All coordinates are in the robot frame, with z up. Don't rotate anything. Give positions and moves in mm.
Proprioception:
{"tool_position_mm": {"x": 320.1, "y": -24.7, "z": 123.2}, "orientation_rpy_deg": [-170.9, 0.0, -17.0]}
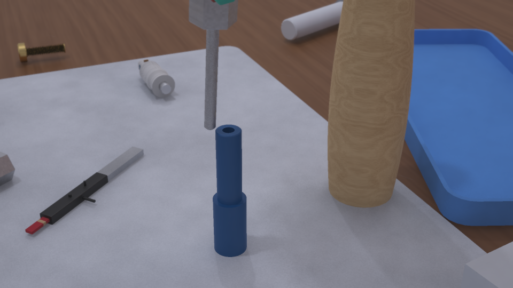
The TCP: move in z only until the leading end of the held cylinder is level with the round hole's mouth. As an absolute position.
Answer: {"x": 320.1, "y": -24.7, "z": 121.6}

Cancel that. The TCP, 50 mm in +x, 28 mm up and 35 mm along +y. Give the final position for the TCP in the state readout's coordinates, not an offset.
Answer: {"x": 370.1, "y": 10.3, "z": 151.2}
